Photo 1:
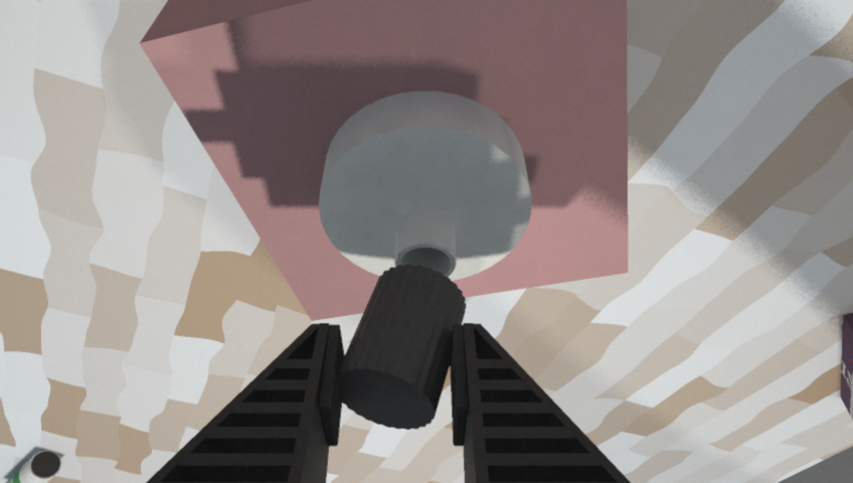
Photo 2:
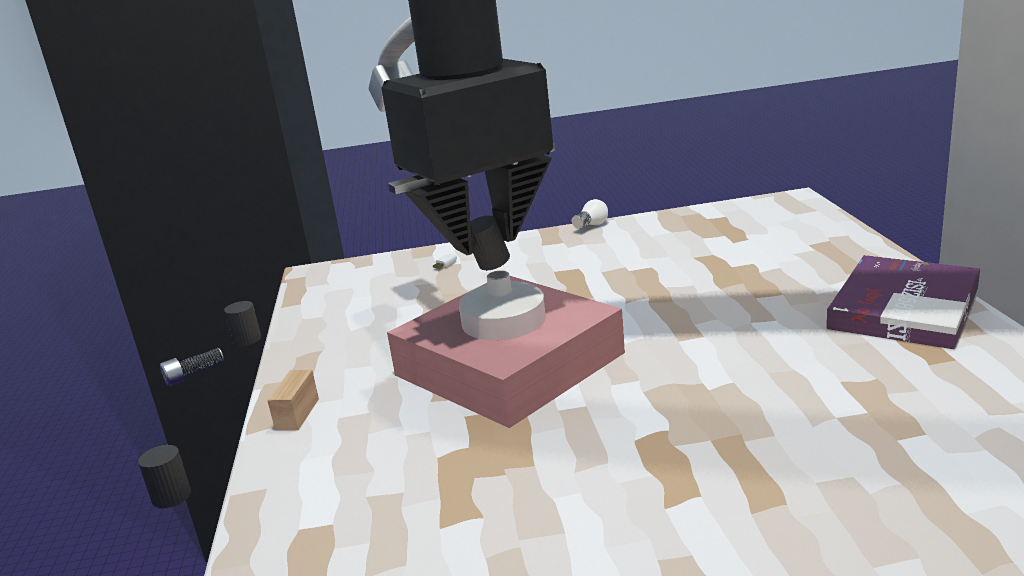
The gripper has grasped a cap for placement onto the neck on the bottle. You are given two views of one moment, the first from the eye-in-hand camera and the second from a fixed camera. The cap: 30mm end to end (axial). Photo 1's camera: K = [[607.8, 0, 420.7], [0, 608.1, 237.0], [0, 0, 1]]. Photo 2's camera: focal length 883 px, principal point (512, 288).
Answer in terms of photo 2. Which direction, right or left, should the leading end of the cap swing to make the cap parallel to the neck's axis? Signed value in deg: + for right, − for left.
-14
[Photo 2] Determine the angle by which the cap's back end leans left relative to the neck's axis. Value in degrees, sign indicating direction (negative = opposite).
+14
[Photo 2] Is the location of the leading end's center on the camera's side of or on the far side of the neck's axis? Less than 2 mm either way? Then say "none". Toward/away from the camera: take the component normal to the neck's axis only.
none
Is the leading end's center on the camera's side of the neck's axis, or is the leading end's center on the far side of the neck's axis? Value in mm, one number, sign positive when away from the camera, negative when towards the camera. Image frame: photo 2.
-0.4
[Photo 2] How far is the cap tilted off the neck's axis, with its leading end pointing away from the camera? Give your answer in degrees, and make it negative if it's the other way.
+7
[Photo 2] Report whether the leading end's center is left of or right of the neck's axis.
Left
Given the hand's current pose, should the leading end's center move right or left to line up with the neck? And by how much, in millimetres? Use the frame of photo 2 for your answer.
1.1 mm right
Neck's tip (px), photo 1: (425, 264)
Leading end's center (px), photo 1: (421, 296)
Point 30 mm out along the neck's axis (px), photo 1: (426, 363)
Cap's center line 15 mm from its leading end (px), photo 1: (403, 345)
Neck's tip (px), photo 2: (497, 274)
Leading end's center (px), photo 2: (494, 260)
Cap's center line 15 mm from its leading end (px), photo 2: (486, 242)
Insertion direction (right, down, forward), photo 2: [0.11, 0.91, 0.41]
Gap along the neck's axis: 10.8 mm
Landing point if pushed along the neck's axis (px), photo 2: (496, 275)
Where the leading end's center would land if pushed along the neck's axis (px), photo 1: (421, 264)
